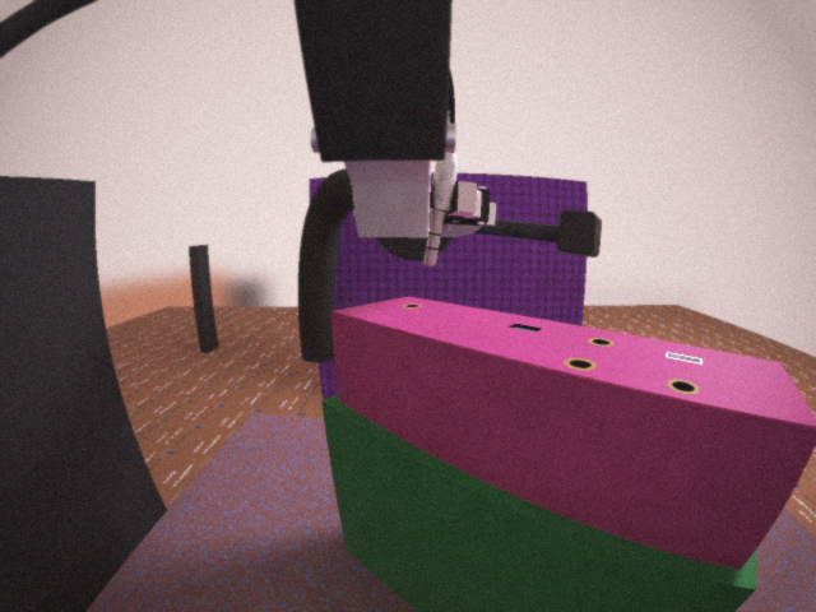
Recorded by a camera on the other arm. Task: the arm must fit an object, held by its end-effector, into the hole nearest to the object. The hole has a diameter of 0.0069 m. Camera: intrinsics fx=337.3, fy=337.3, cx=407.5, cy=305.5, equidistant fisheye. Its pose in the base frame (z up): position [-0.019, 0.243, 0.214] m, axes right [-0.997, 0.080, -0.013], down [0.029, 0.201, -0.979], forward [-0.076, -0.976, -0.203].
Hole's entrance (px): (412, 306)
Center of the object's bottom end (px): (429, 265)
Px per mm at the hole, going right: 2.0
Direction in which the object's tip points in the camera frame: [-0.16, 0.94, 0.29]
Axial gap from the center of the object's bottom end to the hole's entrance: 19.9 mm
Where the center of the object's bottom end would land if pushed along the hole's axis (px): (429, 302)

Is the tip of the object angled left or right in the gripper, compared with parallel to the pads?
Left

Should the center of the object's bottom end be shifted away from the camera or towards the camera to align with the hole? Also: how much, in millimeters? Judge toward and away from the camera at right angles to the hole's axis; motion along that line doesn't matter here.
Can't tell exactly from this view: probably between 14.0 mm towards and 0.0 mm. A closer look or another angle would help.

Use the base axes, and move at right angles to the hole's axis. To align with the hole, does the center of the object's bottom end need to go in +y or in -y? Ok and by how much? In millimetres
Can't tell exactly from this view: somewhere between 1.0 mm -y and 12.0 mm +y. A closer look or another angle would help.

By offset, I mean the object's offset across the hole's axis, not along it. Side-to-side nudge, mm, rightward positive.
-8.9 mm

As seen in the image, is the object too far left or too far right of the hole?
Too far right

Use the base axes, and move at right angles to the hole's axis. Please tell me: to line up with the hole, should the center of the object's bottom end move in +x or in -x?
+x

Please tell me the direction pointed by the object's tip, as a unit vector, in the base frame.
[0.17, -0.10, -0.98]

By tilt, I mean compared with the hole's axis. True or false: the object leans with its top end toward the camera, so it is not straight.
True

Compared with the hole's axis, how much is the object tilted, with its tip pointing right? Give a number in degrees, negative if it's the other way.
-10.2

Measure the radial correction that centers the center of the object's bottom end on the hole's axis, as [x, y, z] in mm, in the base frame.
[9.9, 7.6, 0.0]
